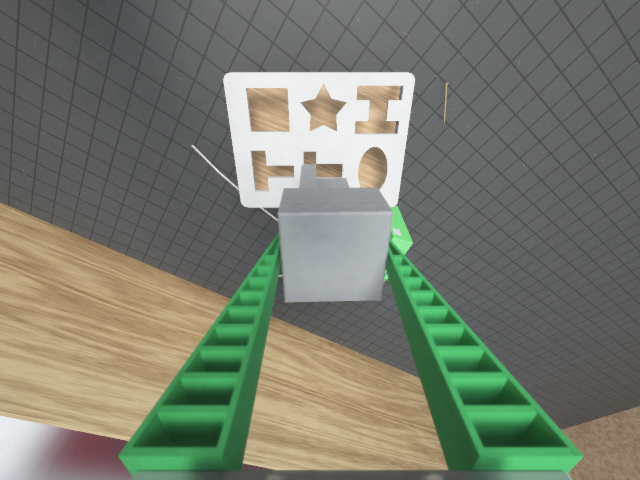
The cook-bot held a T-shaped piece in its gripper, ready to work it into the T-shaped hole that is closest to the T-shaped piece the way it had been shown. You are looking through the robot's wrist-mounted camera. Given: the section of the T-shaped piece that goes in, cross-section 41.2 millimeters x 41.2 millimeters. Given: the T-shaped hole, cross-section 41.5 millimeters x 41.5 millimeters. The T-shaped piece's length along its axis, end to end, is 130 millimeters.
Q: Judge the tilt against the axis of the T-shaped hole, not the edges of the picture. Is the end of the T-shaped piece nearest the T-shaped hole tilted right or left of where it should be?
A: left
